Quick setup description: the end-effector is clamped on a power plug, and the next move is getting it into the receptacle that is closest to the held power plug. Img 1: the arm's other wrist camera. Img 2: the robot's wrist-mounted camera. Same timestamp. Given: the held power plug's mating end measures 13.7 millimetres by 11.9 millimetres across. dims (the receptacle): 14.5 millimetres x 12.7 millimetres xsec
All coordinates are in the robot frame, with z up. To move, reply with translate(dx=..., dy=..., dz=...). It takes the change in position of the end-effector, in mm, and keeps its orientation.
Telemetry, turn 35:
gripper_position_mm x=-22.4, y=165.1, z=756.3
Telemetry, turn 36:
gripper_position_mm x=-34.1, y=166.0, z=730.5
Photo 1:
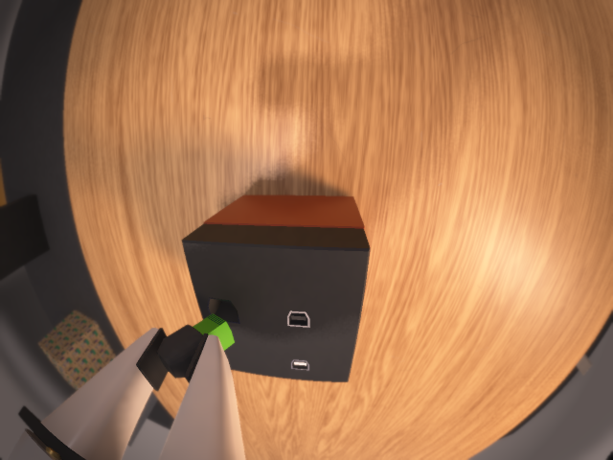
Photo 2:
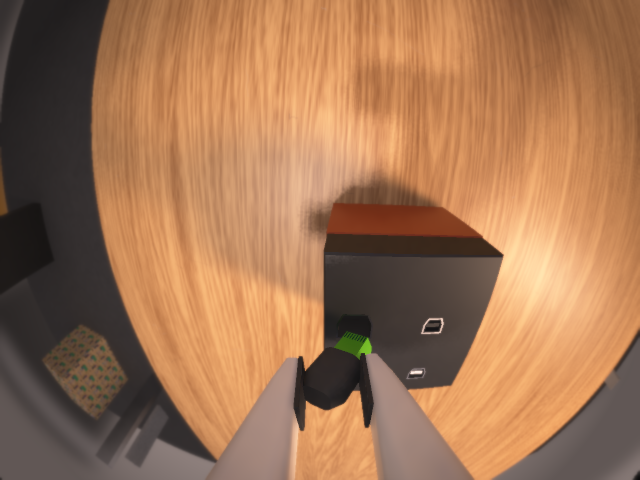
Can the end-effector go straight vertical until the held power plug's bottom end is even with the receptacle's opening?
translate(dx=0.0, dy=0.0, dz=-5.8)
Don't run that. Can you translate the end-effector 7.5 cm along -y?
translate(dx=0.0, dy=-75.0, dz=0.0)
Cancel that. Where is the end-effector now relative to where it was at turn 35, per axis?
x=-11.7, y=0.9, z=-25.8
